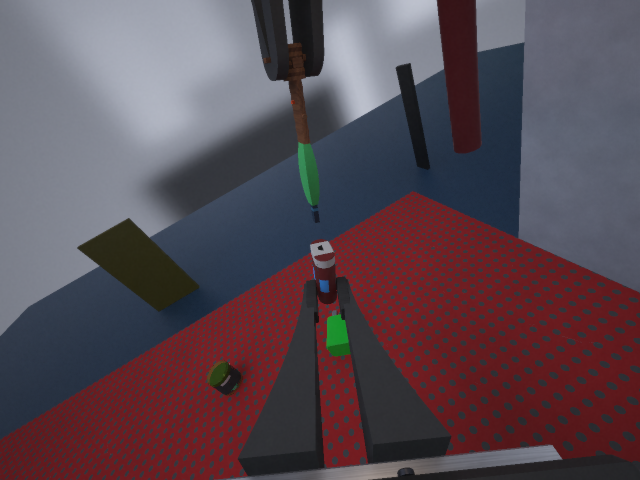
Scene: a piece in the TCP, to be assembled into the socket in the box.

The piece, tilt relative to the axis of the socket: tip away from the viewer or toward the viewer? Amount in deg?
0 deg
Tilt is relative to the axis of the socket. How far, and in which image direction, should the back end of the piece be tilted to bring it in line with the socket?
2° to the right
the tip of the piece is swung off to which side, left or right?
right
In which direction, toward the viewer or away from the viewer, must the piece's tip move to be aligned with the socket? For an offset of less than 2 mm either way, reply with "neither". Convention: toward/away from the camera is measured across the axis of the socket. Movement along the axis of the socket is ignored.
Toward
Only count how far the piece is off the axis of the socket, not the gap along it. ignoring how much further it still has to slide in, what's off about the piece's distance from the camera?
it's too far
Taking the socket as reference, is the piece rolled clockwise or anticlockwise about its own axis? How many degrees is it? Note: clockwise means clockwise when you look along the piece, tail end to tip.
Can't tell exactly from this view: somewhere between 6 deg anticlockwise and 54 deg anticlockwise. A closer look or another angle would help.
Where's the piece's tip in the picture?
(316, 221)
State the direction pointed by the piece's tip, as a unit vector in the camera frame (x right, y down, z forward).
[0.12, 0.81, 0.58]
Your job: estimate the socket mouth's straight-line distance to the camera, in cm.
15.7 cm
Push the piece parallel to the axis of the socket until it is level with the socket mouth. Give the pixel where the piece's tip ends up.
(318, 244)
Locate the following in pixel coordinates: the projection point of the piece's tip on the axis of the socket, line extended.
(318, 224)
